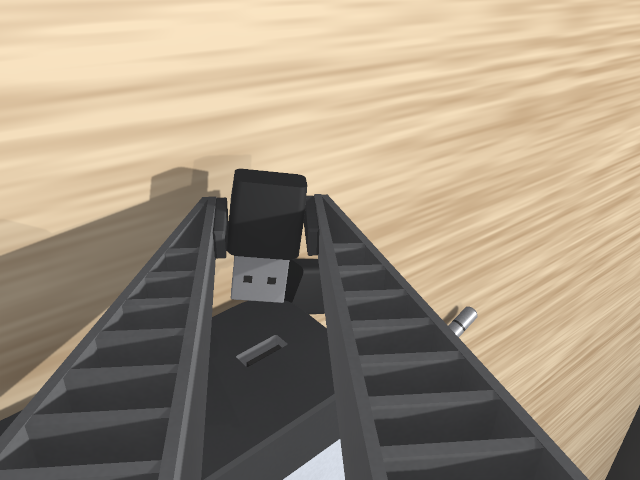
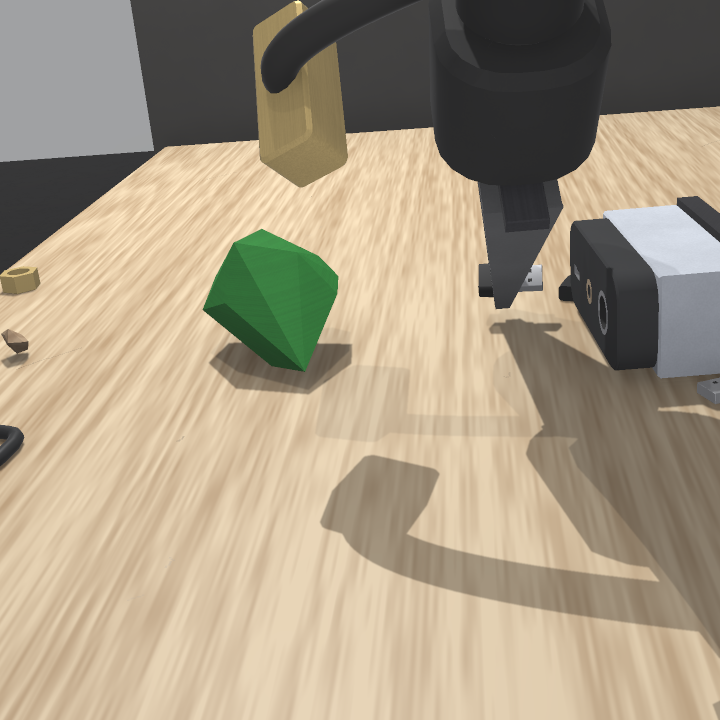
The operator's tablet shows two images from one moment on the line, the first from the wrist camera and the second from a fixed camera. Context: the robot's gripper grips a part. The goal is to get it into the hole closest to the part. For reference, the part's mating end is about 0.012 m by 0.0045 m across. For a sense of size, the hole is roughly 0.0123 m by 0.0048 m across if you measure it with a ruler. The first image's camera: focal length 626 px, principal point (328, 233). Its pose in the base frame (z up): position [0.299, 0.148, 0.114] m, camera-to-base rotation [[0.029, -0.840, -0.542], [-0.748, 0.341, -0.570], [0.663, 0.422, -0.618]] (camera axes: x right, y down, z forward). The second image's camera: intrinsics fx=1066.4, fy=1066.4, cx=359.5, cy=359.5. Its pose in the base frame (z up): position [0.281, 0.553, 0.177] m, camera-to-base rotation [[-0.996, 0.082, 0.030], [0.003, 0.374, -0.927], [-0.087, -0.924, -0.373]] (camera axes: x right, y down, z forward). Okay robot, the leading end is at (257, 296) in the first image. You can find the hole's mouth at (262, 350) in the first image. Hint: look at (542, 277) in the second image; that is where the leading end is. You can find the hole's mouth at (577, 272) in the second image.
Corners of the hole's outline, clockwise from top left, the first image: (235, 356), (276, 334), (288, 344), (247, 367)
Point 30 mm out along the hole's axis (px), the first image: (258, 247)
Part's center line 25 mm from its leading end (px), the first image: (268, 196)
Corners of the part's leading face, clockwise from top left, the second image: (542, 264), (542, 270), (542, 291), (542, 285)
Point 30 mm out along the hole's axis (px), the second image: (511, 277)
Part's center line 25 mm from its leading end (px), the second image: (488, 280)
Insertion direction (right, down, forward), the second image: [1.00, -0.08, -0.03]
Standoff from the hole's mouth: 15.9 mm
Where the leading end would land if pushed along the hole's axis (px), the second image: (577, 274)
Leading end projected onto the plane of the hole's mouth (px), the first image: (259, 347)
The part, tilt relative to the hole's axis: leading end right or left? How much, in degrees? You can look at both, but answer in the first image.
Left, 8 degrees
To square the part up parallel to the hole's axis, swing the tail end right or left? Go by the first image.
Left
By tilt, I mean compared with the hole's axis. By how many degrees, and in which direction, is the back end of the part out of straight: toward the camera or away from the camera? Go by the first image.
7°, away from the camera
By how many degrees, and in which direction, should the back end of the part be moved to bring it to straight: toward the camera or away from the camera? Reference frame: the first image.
7°, toward the camera
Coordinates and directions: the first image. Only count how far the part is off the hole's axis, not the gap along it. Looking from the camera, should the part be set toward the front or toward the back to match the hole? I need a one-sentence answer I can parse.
It should be set toward the front.
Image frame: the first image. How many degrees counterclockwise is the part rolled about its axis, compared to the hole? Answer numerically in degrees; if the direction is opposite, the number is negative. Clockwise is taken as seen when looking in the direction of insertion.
-36
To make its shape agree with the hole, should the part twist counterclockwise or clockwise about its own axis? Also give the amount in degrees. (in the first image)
Counterclockwise, 36 degrees
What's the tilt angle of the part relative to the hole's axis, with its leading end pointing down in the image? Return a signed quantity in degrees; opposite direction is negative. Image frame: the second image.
2
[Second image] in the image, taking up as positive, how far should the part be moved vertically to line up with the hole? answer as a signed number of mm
+1.0 mm
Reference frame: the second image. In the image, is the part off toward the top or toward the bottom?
Bottom
